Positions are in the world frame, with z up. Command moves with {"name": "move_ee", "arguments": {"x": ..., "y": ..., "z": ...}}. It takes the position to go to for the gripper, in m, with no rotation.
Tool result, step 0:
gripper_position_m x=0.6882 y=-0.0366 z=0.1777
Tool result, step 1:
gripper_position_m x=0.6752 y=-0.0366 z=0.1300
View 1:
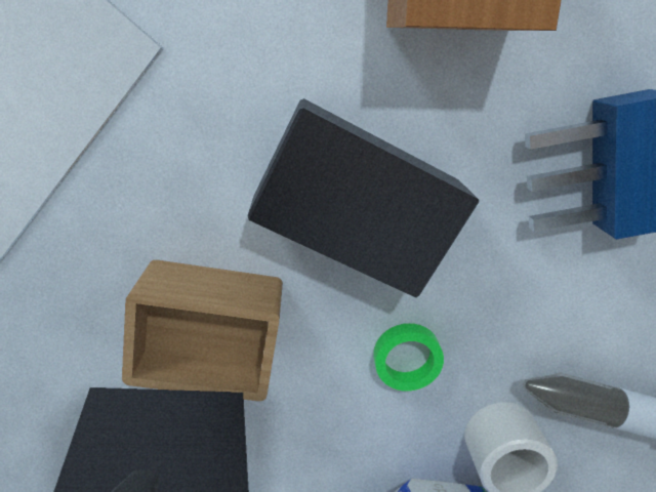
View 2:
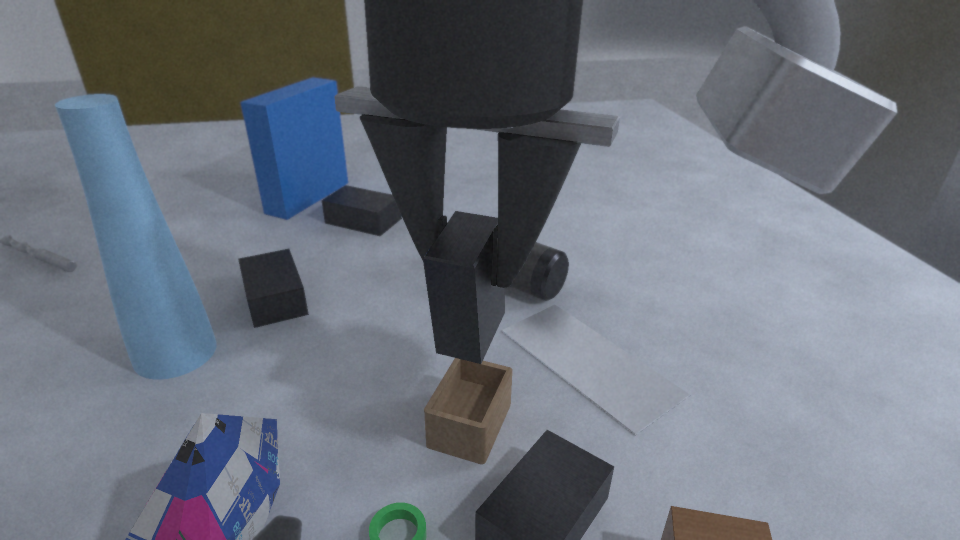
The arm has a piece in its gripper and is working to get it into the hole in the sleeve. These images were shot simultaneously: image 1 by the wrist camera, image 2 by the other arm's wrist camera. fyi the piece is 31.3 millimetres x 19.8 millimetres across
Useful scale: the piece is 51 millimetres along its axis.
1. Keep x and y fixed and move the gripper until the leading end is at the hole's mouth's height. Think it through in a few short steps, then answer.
Now at x=0.6752 y=-0.0366 z=0.1300
Move by x=0.0000 y=0.0000 z=-0.0305
x: 0.6752 + 0.0000 = 0.6752
y: -0.0366 + 0.0000 = -0.0366
z: 0.1300 - 0.0305 = 0.0995
Answer: {"name": "move_ee", "arguments": {"x": 0.6752, "y": -0.0366, "z": 0.0995}}
